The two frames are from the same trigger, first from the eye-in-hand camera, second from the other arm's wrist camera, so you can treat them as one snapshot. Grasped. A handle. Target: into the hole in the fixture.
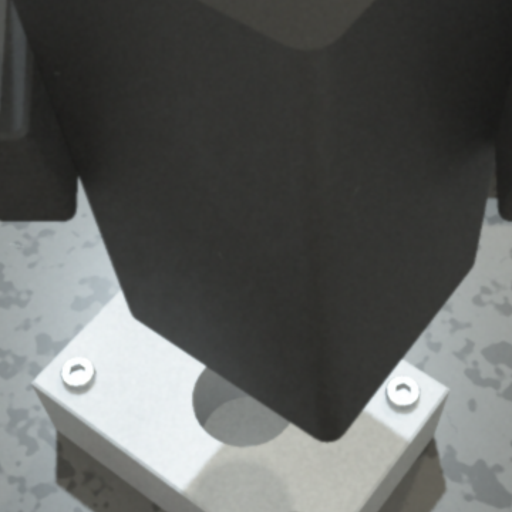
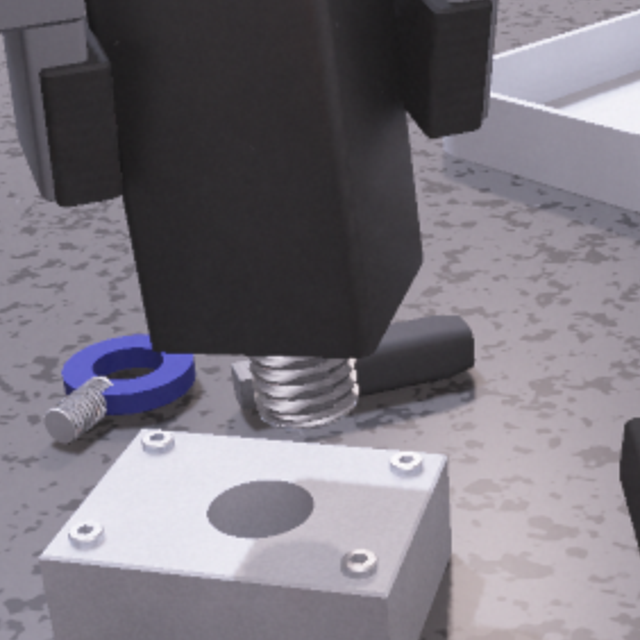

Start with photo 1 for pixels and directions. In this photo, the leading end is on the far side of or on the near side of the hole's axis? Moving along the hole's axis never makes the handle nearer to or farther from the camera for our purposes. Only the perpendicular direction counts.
Far side
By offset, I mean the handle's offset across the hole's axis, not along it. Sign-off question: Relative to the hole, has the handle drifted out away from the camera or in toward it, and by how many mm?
Out away from the camera, 0.8 mm
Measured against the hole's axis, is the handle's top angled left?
Yes
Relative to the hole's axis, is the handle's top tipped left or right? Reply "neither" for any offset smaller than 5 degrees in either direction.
neither
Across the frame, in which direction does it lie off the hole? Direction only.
right
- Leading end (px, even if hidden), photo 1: (307, 346)
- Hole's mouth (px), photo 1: (244, 397)
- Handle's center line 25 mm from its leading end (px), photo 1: (299, 249)
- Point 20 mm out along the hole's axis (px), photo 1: (239, 337)
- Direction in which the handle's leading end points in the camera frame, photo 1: [0.05, 0.43, 0.90]
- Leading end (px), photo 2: (308, 405)
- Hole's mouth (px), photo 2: (260, 508)
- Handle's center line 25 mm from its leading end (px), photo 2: (285, 256)
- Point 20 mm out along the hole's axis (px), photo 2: (247, 394)
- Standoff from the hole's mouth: 15.2 mm
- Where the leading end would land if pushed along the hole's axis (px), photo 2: (316, 489)
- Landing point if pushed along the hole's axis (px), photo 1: (305, 391)
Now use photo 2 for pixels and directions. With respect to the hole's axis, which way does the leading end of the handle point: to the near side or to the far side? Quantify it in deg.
0.9 degrees to the far side
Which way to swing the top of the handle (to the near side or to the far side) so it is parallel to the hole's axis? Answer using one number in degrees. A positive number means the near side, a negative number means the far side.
-0.9
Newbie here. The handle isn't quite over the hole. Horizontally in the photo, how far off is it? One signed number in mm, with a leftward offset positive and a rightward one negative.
-8.9 mm
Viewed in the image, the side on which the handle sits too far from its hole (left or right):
Right
